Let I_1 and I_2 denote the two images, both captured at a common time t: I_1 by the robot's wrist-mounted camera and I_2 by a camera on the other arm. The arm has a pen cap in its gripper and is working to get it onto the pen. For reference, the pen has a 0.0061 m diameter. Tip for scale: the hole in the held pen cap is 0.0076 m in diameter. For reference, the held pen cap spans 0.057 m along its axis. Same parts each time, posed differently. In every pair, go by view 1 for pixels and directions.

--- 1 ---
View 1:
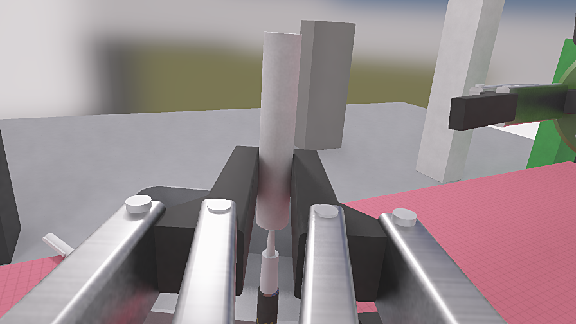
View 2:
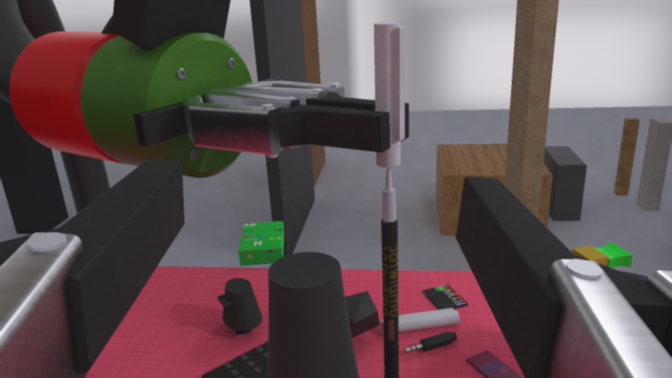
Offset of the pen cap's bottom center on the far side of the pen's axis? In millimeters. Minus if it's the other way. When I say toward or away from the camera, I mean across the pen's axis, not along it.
0
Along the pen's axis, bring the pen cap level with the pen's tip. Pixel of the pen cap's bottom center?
(271, 229)

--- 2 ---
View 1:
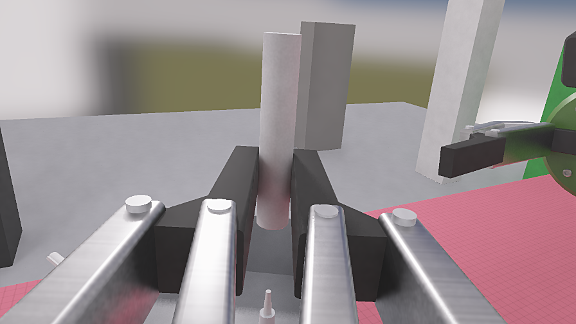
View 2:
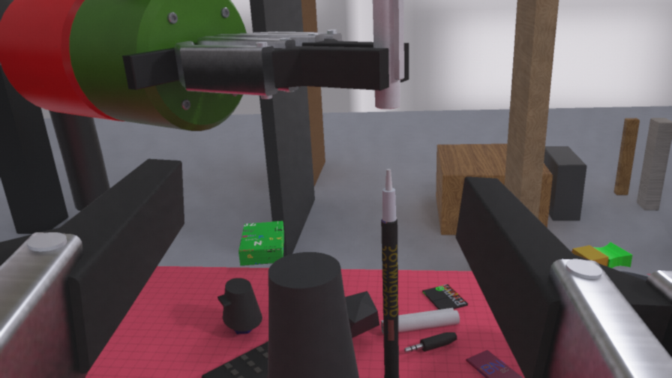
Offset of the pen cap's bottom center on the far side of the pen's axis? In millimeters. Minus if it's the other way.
0
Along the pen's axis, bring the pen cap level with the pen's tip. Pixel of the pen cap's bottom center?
(268, 291)

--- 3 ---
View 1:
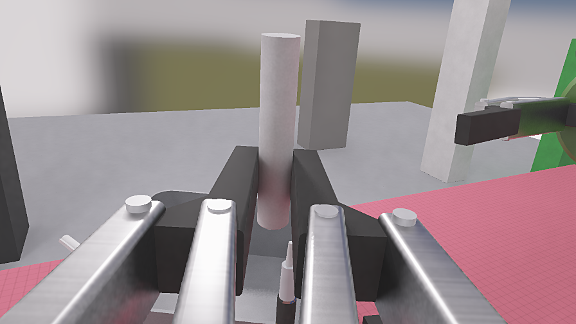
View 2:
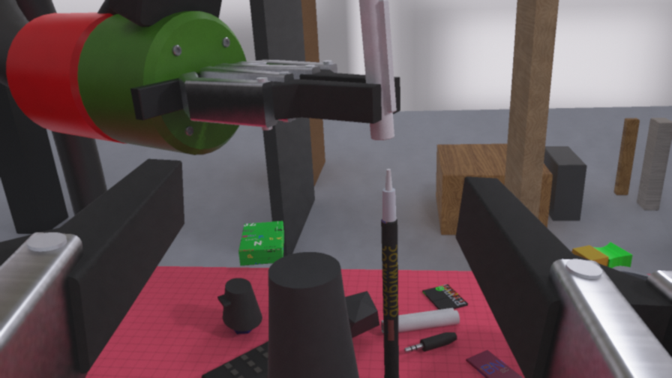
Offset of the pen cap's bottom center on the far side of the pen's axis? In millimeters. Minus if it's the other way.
-6
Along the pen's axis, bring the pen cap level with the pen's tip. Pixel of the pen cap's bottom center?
(271, 251)
